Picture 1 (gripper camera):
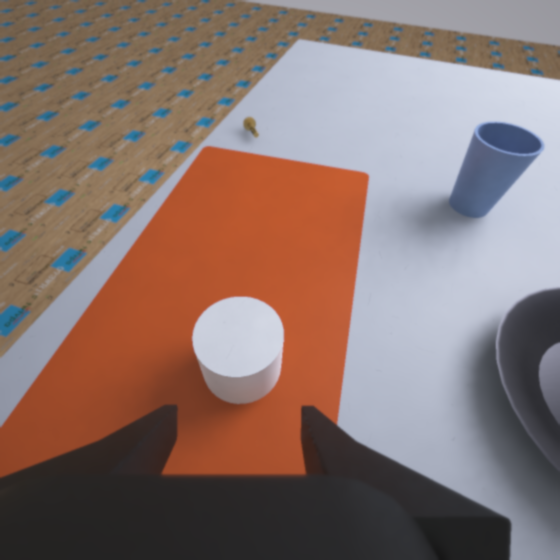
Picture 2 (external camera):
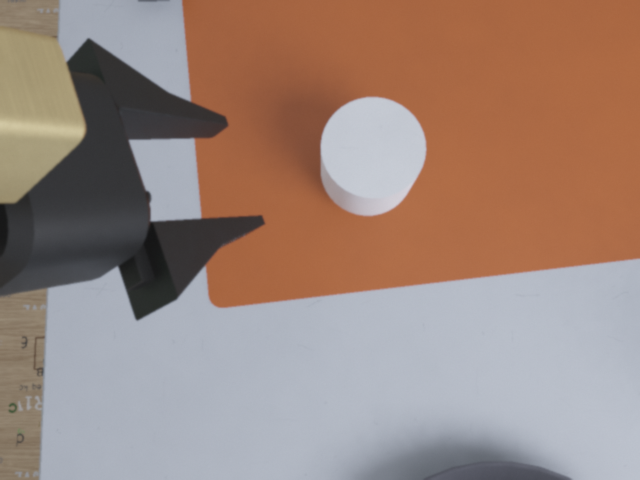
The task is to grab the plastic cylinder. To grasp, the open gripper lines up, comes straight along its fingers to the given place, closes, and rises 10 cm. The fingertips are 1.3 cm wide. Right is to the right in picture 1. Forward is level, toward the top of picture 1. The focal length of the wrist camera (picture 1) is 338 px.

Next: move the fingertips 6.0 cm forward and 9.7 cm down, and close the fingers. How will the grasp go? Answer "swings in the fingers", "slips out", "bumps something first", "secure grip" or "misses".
bumps something first

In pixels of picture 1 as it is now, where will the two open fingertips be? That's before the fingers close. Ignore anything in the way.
(220, 373) and (285, 374)

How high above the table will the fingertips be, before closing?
3.0 cm
